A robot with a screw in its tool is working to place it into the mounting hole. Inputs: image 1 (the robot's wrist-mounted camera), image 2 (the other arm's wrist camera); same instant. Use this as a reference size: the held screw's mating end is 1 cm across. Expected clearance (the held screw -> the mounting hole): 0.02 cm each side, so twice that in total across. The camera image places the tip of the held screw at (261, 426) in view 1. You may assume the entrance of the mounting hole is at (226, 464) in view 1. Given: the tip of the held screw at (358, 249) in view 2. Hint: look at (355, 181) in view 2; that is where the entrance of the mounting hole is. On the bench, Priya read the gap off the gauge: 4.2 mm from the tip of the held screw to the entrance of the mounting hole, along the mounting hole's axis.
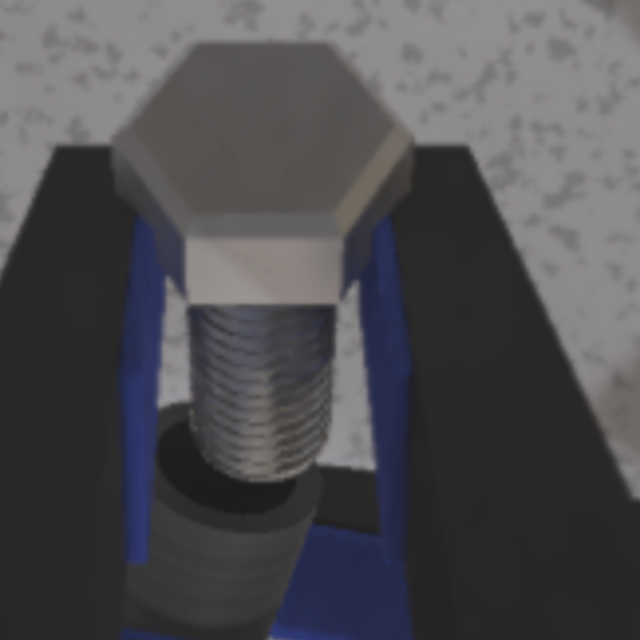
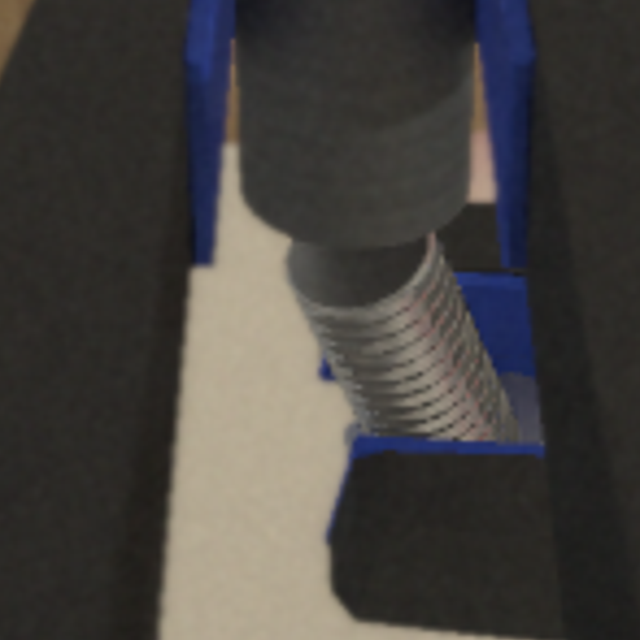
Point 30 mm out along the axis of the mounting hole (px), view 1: (339, 116)
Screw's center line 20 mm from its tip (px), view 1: (262, 249)
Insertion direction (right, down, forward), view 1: [-0.24, 0.86, 0.44]
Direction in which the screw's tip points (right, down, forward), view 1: [0.00, 0.72, 0.69]
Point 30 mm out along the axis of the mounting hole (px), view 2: (353, 535)
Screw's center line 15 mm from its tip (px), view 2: (420, 383)
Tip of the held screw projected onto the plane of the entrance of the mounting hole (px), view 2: (358, 195)
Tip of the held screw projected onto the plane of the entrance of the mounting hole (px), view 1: (246, 470)
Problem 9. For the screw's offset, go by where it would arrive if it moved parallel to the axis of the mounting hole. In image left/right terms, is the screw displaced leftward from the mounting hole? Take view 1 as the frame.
No
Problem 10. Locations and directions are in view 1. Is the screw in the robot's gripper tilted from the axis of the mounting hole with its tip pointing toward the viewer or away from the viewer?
Away
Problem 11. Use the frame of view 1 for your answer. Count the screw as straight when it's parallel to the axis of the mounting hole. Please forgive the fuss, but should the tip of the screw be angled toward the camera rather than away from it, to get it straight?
Yes
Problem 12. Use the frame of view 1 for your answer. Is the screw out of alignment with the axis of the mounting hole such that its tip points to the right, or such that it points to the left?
Right
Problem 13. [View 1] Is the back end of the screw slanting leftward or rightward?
It slants leftward.
